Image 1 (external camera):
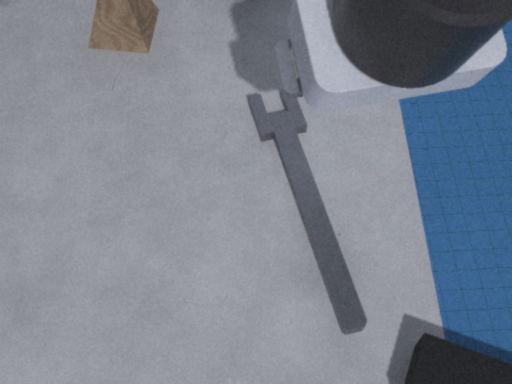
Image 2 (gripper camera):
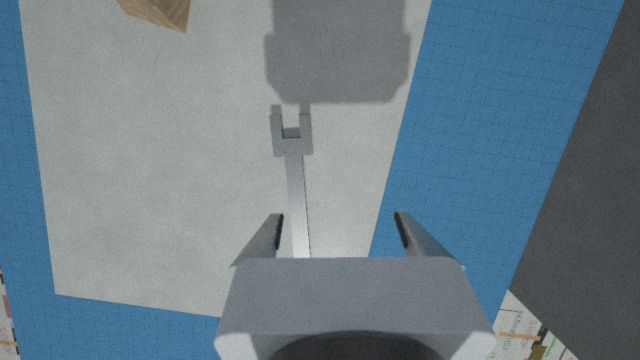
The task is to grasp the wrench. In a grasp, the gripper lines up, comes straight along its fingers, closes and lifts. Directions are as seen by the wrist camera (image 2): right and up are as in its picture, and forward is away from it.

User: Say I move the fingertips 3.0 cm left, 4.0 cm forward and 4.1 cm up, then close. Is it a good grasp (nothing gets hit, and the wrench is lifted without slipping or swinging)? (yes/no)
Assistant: no

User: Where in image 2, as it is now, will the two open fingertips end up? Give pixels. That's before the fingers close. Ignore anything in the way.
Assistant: (252, 155) and (340, 154)

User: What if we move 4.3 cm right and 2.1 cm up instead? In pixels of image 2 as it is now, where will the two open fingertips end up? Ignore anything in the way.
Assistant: (353, 181) and (464, 180)

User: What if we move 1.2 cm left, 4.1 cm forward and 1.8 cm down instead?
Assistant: (275, 231) and (363, 231)

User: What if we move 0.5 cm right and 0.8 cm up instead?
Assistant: (292, 203) and (402, 201)
